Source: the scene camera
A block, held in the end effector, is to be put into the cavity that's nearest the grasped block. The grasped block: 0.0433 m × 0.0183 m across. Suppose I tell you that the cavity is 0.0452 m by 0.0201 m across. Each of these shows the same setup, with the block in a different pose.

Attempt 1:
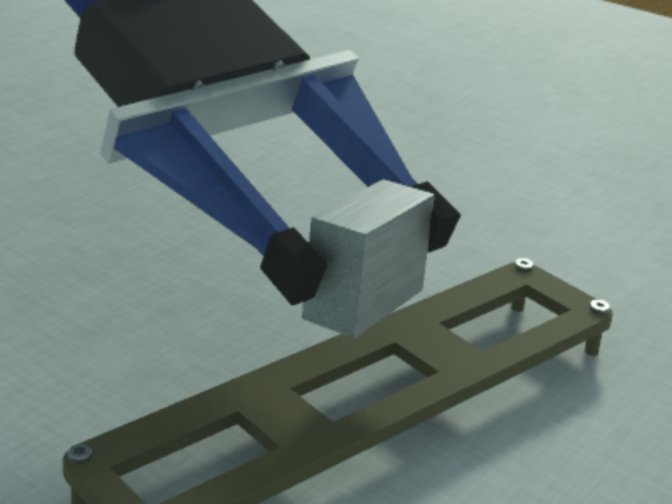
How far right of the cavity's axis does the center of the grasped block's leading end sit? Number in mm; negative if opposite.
-2.9
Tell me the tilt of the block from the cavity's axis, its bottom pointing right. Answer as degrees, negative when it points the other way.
-1
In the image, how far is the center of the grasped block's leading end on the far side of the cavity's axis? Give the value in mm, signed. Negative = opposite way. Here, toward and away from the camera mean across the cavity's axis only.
2.9
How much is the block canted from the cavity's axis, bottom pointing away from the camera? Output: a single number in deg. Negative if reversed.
-6

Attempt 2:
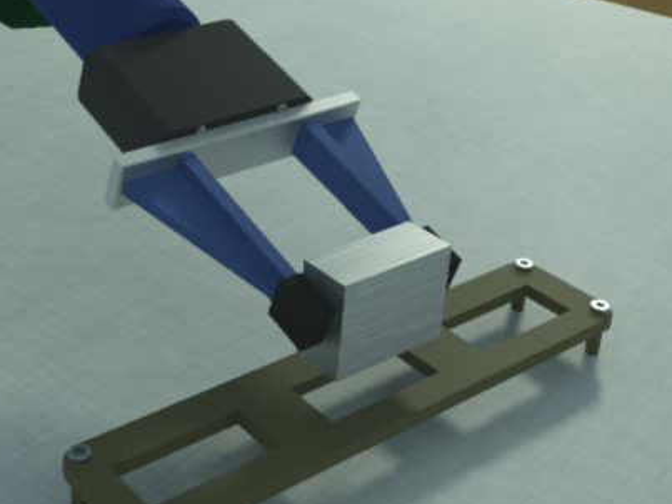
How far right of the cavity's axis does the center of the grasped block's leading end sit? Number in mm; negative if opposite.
0.0
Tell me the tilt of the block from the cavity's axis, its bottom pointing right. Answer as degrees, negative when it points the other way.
0
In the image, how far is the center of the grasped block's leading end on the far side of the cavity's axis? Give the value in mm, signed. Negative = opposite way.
0.0
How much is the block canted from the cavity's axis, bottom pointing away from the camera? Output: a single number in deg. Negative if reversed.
0

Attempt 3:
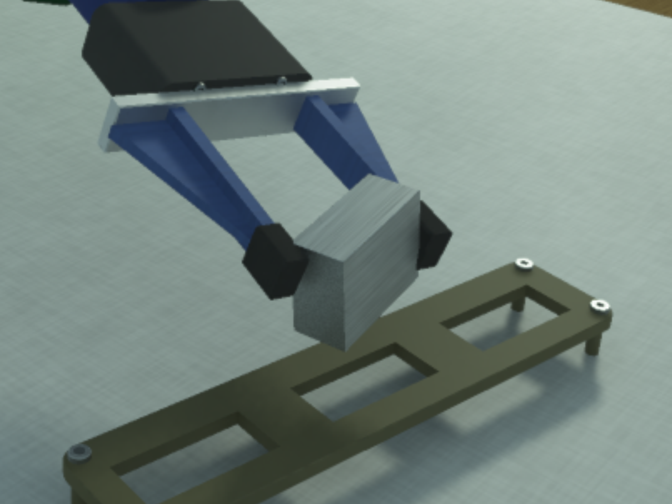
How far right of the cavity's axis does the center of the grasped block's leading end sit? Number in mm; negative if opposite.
-4.8
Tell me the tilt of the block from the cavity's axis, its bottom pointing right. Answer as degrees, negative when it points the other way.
5
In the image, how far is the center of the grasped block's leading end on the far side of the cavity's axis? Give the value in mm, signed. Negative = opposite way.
5.1
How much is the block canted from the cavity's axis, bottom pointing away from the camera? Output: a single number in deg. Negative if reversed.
7

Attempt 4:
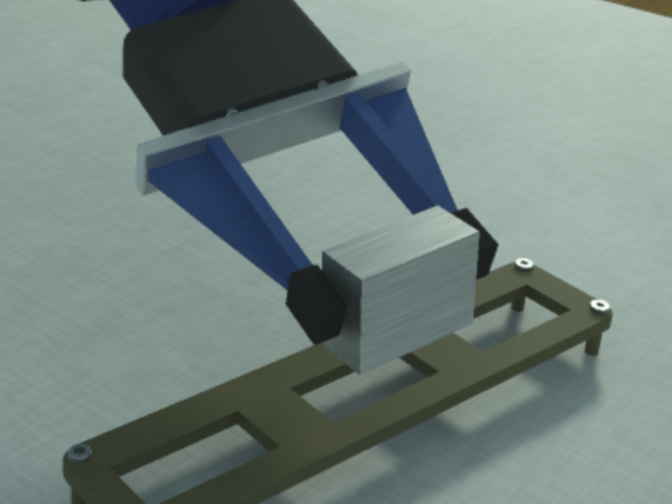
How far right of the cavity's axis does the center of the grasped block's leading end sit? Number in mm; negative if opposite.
8.3
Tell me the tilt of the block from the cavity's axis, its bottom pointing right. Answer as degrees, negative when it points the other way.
4
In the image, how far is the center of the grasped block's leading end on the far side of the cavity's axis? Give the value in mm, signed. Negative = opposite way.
-7.3
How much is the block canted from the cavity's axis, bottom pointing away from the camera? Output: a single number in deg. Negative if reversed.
4
